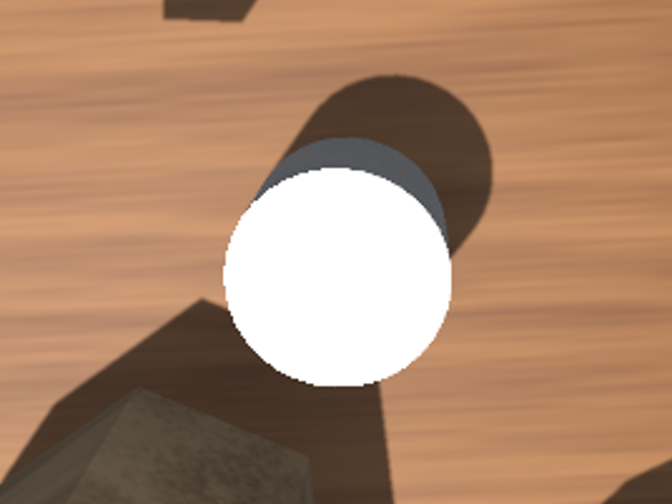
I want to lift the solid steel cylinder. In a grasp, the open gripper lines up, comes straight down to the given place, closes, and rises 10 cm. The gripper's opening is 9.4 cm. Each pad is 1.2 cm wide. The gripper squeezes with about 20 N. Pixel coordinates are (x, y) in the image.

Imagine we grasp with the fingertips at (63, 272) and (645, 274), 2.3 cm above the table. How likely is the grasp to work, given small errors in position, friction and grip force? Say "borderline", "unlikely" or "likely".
borderline
